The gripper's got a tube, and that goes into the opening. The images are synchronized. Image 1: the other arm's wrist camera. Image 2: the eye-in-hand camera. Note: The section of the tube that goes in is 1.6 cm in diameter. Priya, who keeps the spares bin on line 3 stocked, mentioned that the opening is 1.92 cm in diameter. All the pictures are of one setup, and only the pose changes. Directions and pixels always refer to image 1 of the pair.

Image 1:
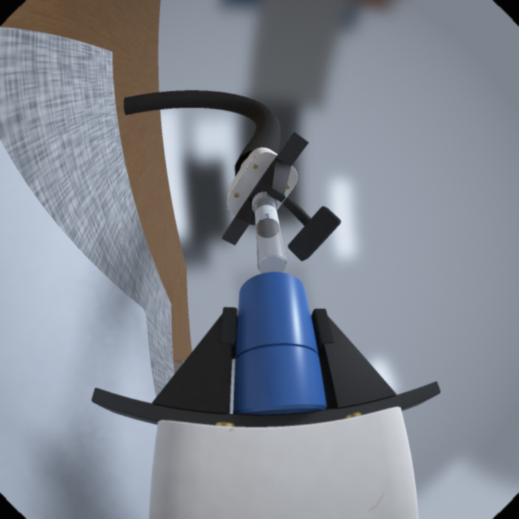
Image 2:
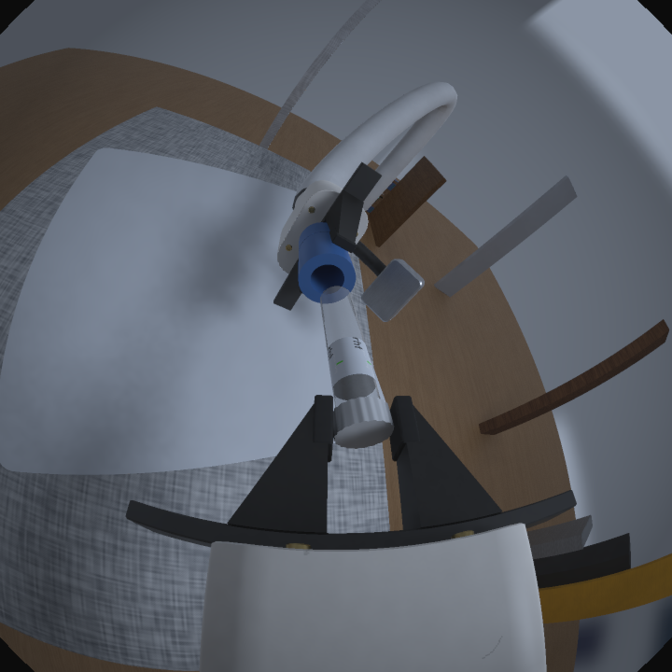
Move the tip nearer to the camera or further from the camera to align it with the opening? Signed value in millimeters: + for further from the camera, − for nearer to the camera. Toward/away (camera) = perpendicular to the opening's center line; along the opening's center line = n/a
2.4

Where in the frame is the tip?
(272, 266)

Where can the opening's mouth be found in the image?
(272, 296)

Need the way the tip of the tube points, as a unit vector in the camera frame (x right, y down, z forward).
[0.04, 0.67, -0.74]

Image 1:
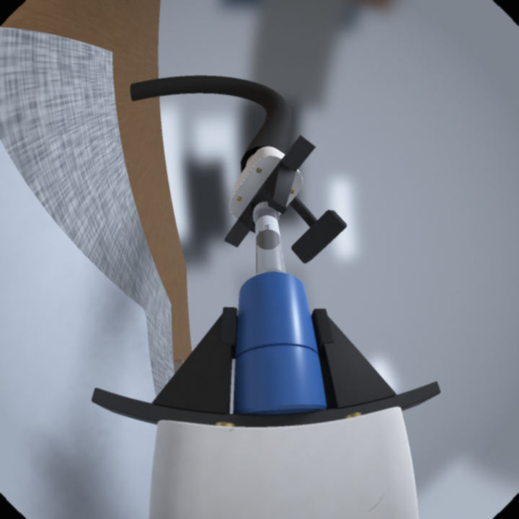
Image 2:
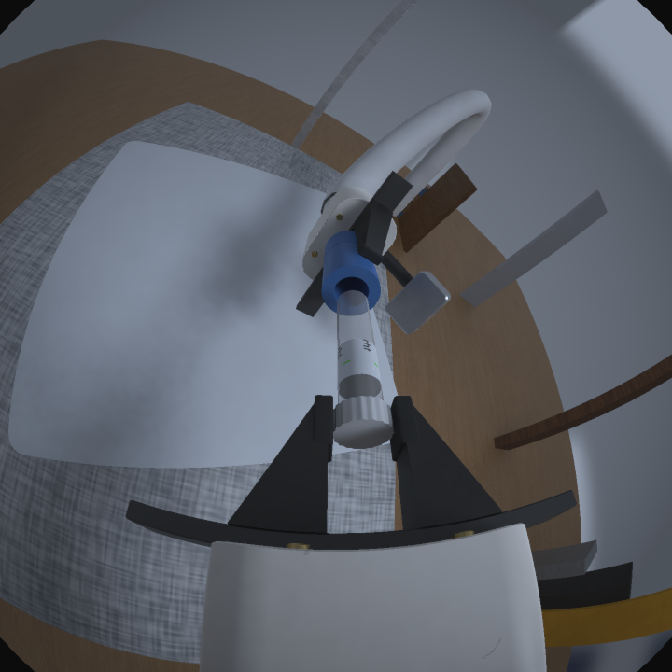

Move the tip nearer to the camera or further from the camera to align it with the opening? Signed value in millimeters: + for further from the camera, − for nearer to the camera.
0.0

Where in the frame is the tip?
(271, 281)

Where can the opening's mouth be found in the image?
(272, 296)

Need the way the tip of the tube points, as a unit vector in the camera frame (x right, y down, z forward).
[0.01, 0.64, -0.77]

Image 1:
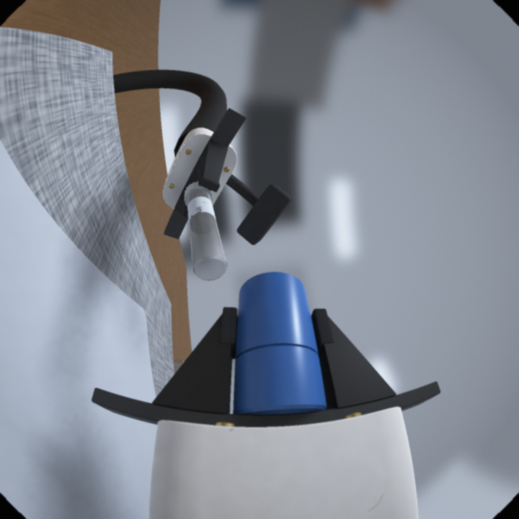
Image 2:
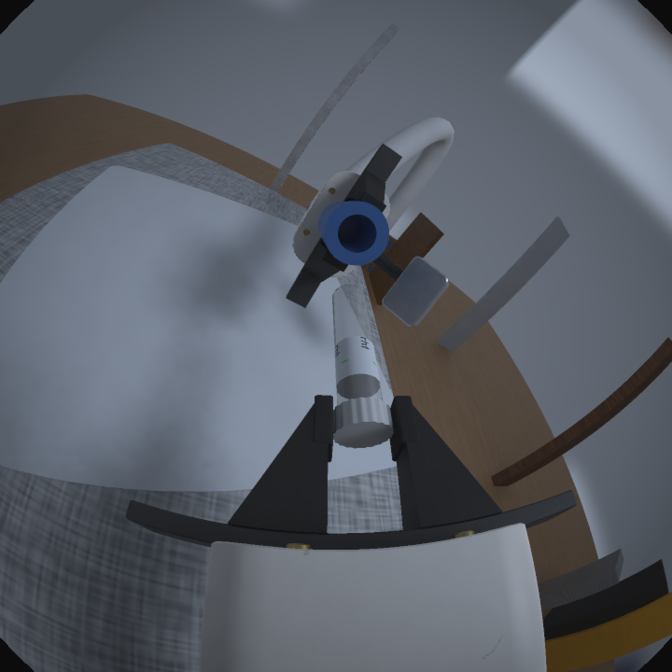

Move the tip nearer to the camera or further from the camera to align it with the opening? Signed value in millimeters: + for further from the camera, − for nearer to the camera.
11.6

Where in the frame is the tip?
(210, 270)

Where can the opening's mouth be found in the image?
(272, 296)

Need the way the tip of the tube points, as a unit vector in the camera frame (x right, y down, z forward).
[0.29, 0.69, -0.66]

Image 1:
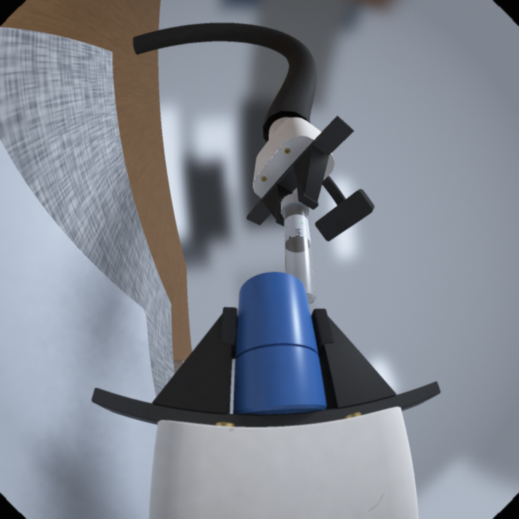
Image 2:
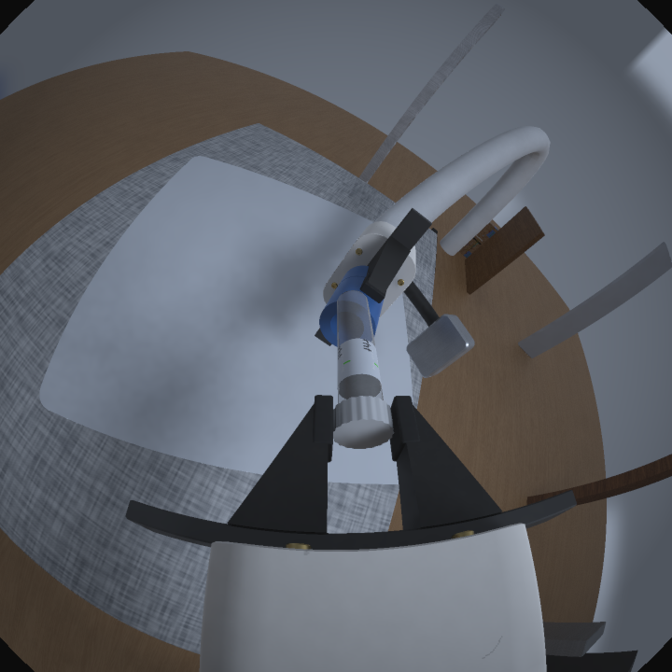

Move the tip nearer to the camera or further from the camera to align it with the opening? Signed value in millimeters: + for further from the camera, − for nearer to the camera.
-9.9

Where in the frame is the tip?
(300, 300)

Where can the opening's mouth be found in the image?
(272, 296)

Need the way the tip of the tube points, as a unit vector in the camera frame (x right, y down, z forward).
[-0.05, 0.82, -0.57]

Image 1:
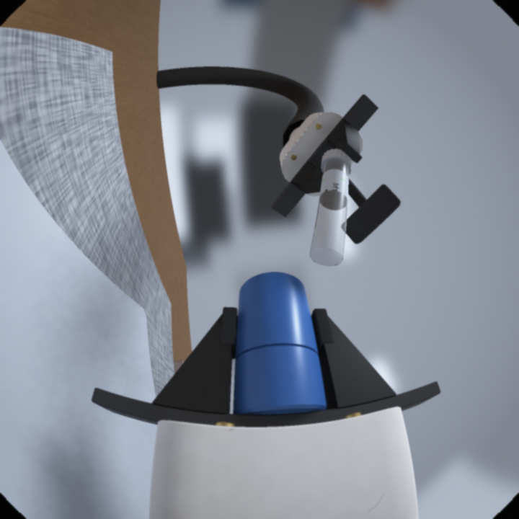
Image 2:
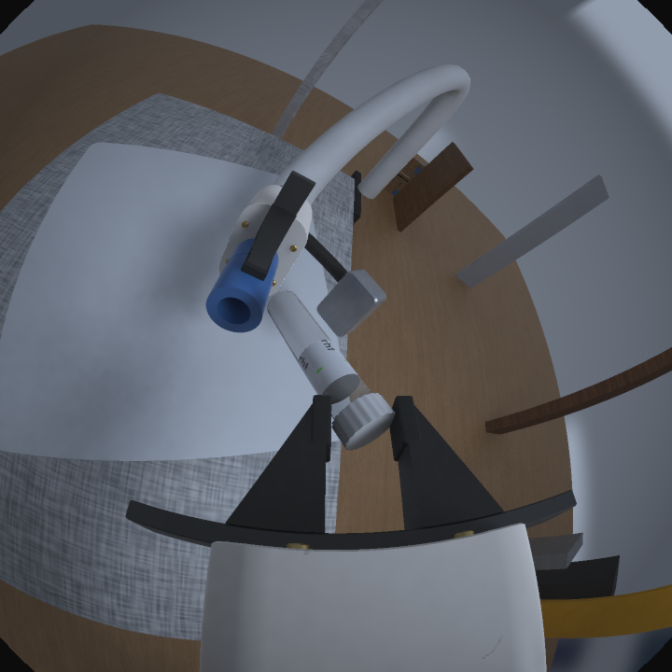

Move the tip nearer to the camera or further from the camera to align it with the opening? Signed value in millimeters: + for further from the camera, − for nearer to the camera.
10.9

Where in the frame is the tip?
(325, 258)

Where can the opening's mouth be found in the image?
(272, 296)

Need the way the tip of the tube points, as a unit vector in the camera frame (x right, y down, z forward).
[-0.28, 0.87, -0.41]

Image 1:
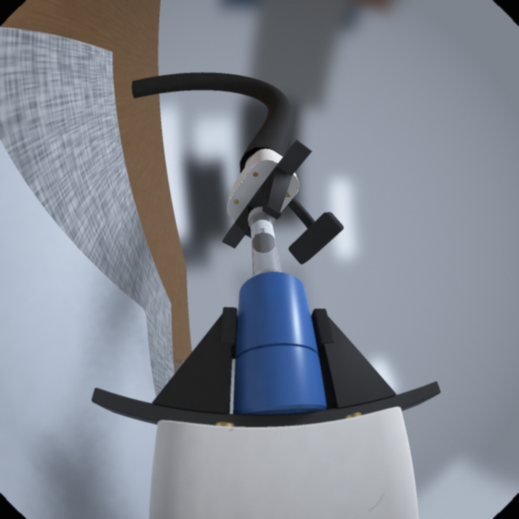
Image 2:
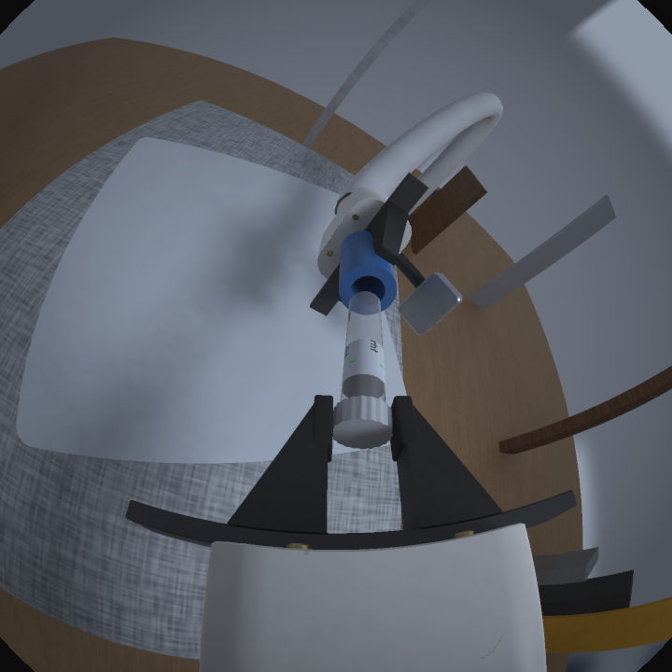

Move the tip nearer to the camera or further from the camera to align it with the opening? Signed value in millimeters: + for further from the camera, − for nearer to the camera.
-1.7

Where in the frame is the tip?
(267, 281)

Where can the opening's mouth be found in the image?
(272, 296)

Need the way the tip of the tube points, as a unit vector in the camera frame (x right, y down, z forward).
[0.05, 0.60, -0.80]
